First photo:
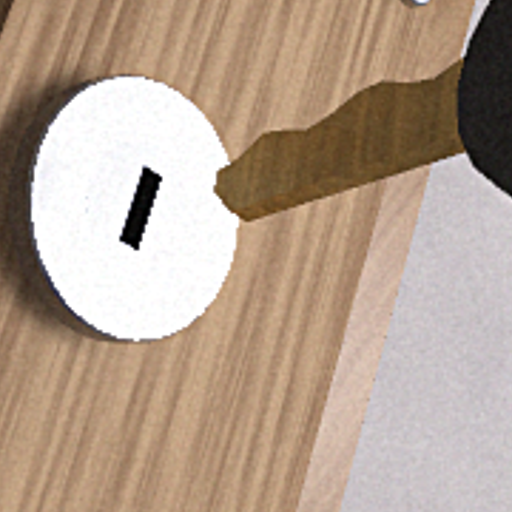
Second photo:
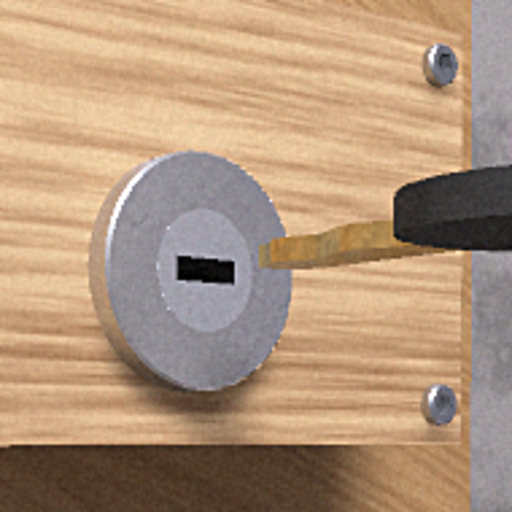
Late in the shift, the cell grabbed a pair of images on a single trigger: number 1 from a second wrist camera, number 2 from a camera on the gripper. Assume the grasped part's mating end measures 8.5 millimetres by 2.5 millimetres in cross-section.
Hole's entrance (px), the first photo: (140, 208)
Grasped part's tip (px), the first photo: (223, 186)
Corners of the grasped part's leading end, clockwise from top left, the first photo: (217, 169), (234, 180), (230, 202), (212, 191)
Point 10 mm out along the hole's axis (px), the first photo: (203, 200)
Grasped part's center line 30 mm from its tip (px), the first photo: (475, 96)
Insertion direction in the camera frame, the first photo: [-0.59, 0.04, 0.80]
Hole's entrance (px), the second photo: (205, 270)
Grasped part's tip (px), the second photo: (268, 257)
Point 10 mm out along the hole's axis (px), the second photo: (262, 260)
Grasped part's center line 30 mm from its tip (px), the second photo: (458, 229)
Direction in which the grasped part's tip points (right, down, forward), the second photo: [-0.40, -0.04, 0.92]
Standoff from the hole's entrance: 12.5 mm
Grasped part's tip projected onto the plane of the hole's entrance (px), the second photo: (196, 269)
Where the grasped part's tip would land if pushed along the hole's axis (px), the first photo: (144, 196)
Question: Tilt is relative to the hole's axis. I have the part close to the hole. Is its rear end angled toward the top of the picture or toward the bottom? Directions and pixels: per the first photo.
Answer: Top
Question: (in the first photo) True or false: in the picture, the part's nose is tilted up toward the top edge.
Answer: False
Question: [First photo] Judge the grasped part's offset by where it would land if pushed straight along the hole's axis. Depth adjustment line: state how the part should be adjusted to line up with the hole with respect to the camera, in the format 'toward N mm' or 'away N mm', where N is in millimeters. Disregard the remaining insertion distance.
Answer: toward 0.7 mm
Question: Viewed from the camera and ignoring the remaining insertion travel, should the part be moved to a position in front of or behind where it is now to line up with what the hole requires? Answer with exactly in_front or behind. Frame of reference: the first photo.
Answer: in_front
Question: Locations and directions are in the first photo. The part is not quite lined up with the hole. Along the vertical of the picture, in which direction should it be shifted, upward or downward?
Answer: Downward
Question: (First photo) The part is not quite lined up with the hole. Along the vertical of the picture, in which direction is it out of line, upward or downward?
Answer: Upward
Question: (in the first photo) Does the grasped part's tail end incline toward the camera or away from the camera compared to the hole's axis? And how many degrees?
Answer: Away, 2 degrees
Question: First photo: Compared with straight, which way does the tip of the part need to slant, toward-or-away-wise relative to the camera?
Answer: Away from the camera
